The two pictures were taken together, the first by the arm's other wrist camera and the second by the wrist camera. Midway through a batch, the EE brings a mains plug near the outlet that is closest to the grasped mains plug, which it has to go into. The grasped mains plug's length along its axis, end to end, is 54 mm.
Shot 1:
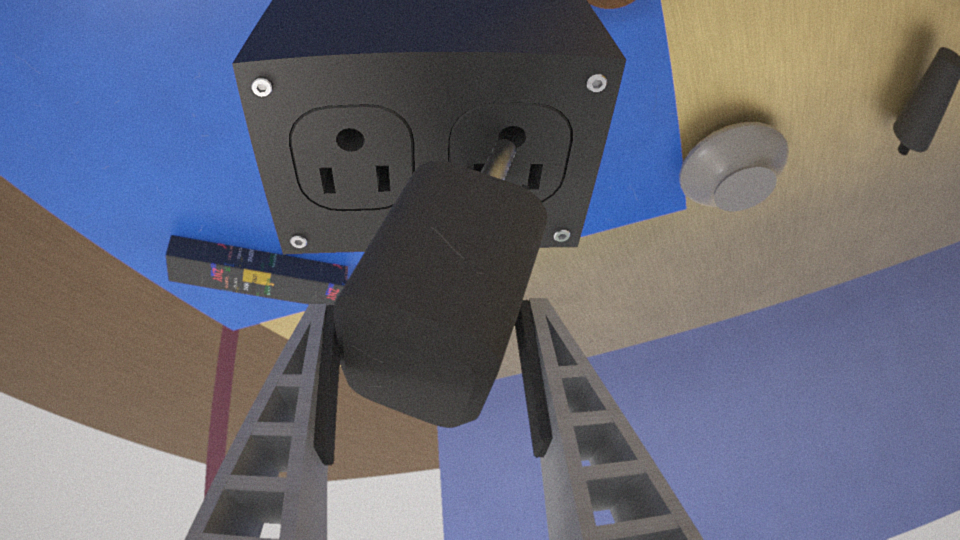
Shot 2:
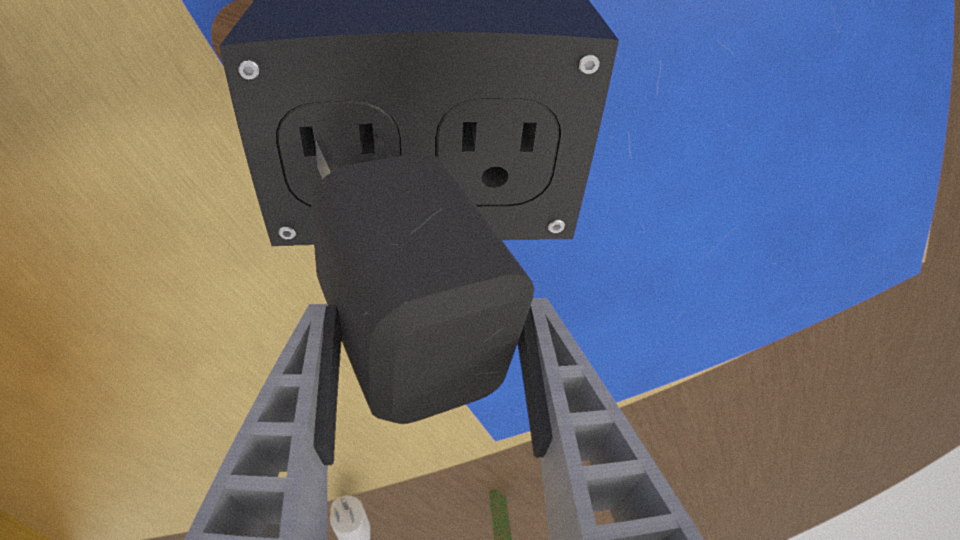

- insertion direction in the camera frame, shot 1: [-0.08, -0.76, 0.64]
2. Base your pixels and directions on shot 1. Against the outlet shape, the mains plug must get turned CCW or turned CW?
CCW
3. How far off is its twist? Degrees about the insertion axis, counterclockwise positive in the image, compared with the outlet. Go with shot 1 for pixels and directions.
-7
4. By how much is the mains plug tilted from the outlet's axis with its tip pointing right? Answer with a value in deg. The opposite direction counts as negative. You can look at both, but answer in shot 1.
+21
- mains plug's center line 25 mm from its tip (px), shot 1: (463,248)
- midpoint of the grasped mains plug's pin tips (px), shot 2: (349,167)
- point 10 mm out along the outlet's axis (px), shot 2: (334,188)
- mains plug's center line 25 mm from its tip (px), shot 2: (388,242)
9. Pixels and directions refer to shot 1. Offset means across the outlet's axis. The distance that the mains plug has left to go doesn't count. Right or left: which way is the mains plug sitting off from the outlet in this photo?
left
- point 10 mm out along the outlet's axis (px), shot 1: (515,188)
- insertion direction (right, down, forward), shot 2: [-0.08, -0.74, 0.66]
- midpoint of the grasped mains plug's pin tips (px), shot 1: (500,168)
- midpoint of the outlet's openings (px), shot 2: (339,159)
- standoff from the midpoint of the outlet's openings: 3.1 mm
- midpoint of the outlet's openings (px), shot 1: (509,159)
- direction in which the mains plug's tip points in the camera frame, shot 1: [0.30, -0.72, 0.62]
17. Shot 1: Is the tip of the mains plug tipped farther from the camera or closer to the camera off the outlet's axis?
farther
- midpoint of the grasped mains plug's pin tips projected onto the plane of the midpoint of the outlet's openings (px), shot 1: (498,159)
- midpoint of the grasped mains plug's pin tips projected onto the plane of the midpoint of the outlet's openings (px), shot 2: (350,158)
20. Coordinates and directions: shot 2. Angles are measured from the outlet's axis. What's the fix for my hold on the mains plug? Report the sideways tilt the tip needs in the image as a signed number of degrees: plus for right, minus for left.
21°
